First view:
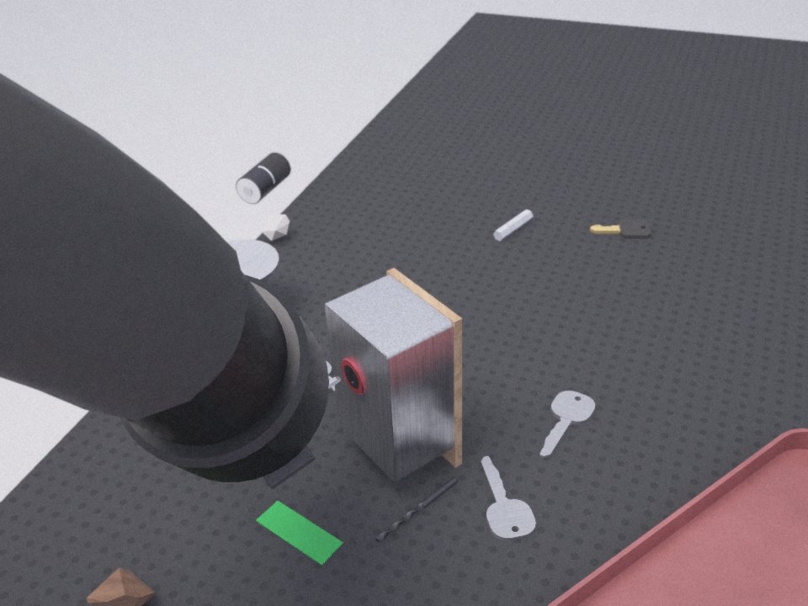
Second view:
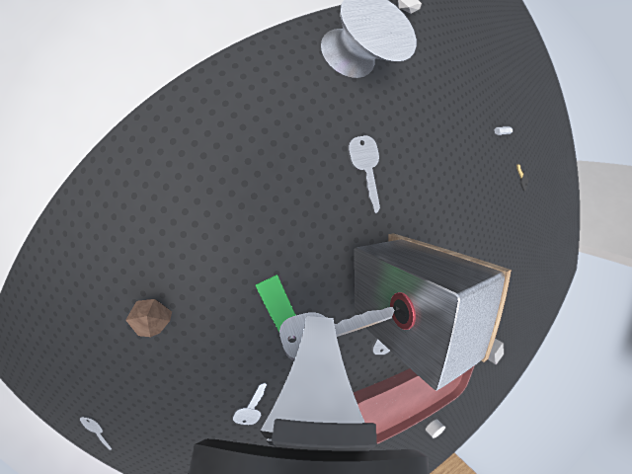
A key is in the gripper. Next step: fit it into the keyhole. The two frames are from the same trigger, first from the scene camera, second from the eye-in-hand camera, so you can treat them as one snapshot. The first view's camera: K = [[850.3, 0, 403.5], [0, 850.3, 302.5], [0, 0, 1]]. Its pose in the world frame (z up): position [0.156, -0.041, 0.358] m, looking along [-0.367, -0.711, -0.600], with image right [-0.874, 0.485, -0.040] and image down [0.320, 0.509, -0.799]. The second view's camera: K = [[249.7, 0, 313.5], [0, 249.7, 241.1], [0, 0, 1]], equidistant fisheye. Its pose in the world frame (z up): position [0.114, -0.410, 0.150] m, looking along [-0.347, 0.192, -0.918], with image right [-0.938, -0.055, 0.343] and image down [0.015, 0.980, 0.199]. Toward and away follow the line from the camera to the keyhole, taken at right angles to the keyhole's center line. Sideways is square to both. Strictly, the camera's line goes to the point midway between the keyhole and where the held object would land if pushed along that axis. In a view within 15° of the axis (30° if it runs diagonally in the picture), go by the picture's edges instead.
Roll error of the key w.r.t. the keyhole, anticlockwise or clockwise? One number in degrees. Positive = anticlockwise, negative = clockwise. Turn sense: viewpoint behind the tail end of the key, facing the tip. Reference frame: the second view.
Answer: -25

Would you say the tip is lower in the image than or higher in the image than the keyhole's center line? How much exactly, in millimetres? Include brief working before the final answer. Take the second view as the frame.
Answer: Tip at (392, 309), keyhole at (400, 311)
Gap along the axis ≈ 5.5 mm
Pushed straight in, it lands at (401, 306)
Its miss has a component of 4.6 px toward the top of the picture
Scale that way ≈ 1.85 px/mm
Offset = 4.6 / 1.85 = 2.5 mm
Answer: 2.5 mm higher

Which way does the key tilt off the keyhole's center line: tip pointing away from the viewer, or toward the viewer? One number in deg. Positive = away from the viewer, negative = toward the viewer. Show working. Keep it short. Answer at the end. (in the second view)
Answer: If it were straight, the key would be seen about 57° from end-on
It's seen about 62° from end-on
Its tail end leans 62 - 57 = 5° away from the viewer, so its tip points toward the viewer
Answer: -5

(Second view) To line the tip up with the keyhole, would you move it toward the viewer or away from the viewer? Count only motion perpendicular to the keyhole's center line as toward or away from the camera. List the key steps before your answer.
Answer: The second view: tip at (392, 309), keyhole at (400, 311)
The first view: tip at (339, 378), keyhole at (351, 377)
Let g be the gap along the axis, d the offset away from the second view's camera, and s the offset downward in the second view
s ≈ -2.5 mm
In the second view it looks 3.6 mm out along the axis: 0.83 g + 0.56 d + 0.01 s = 3.6
In the first view it looks -2.1 mm across the axis (down is positive): 0.99 d + 0.16 s = -2.1
Solving: g = 5.5 mm, d = -1.7 mm
Answer: away
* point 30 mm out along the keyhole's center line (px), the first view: (302, 402)
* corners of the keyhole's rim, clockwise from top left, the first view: (349, 369), (352, 372), (353, 384), (350, 381)
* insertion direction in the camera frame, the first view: [0.80, -0.38, 0.46]
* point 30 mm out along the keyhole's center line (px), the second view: (351, 328)
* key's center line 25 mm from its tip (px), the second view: (349, 324)
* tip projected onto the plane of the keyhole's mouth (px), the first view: (348, 374)
